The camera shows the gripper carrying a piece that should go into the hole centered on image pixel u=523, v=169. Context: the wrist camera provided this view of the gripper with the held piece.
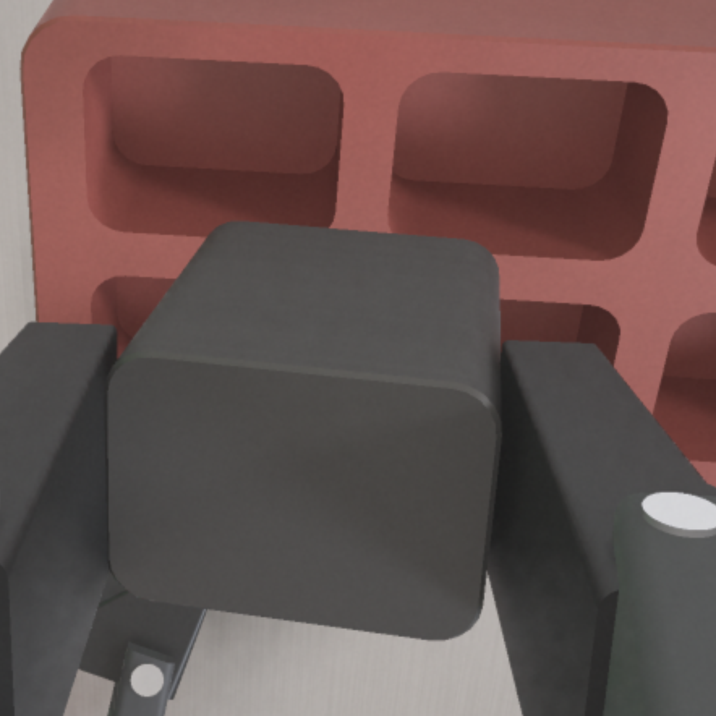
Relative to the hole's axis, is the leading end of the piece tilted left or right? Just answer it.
Right
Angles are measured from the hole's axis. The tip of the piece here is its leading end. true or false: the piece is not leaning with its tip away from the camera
false
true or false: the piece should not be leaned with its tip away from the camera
true
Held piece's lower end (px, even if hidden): (344, 331)
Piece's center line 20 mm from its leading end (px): (321, 405)
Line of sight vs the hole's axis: 26°
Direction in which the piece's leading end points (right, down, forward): [0.20, -0.32, 0.92]
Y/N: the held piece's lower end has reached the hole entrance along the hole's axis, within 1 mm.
No
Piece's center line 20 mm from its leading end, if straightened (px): (344, 439)
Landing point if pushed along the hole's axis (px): (344, 190)
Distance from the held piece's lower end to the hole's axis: 24.5 mm
